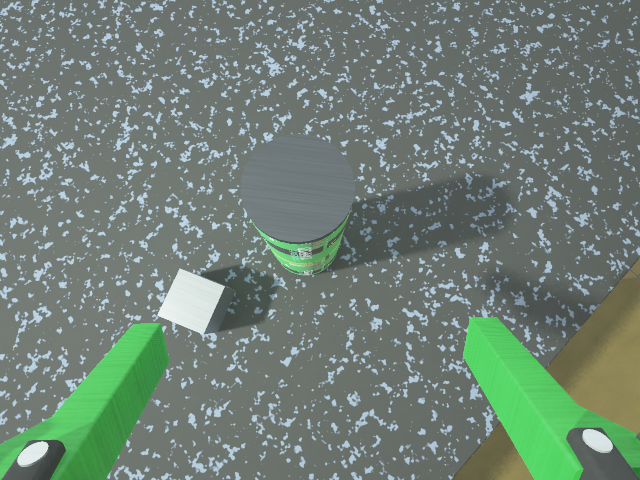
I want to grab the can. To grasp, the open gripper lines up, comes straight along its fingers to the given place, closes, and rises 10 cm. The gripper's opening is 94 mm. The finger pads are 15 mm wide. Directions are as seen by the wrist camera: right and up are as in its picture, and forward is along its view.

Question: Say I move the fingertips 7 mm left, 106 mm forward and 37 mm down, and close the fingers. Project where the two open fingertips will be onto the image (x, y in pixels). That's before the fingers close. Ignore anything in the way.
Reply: (230, 351) and (383, 348)

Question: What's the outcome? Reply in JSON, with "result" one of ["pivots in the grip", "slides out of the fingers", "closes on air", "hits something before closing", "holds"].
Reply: {"result": "closes on air"}

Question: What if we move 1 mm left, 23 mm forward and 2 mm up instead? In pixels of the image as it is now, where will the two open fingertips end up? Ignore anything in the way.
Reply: (190, 321) and (439, 316)

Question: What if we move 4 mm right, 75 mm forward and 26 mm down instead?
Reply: (235, 350) and (414, 347)
